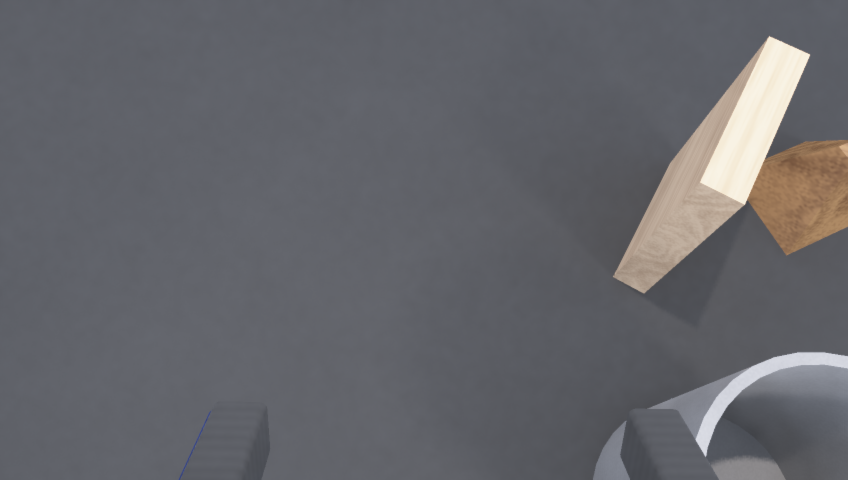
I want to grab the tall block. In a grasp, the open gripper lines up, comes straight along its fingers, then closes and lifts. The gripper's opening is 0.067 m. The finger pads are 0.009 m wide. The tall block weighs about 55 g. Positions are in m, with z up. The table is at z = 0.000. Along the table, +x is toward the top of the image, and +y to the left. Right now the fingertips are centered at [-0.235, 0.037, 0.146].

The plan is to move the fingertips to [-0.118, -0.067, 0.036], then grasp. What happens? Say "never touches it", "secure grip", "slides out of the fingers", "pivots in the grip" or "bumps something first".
secure grip

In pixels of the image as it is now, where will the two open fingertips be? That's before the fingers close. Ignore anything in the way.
[597, 167] and [756, 171]

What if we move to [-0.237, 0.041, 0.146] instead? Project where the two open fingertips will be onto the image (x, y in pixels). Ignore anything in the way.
[247, 436] and [603, 442]

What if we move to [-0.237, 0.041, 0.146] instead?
[250, 435] and [606, 440]

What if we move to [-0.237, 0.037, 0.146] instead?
[268, 440] and [624, 445]
